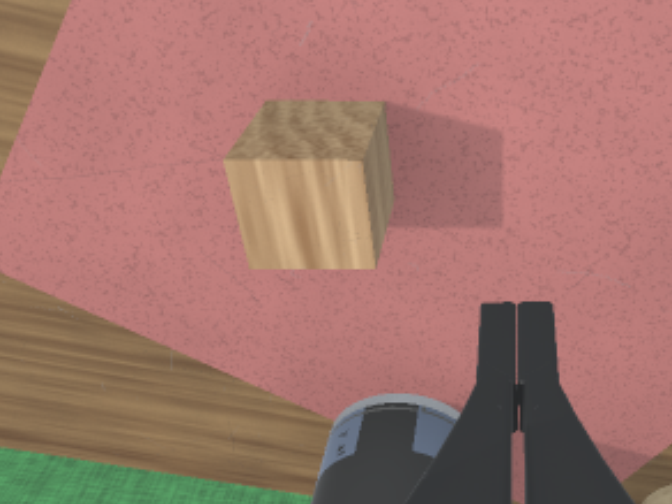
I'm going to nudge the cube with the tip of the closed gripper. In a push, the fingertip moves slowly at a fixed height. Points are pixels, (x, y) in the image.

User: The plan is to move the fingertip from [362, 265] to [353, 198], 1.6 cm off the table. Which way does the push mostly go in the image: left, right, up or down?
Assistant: up

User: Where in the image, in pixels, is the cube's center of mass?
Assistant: [319, 182]

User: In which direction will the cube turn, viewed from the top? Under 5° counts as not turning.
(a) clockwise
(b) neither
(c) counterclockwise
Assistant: c
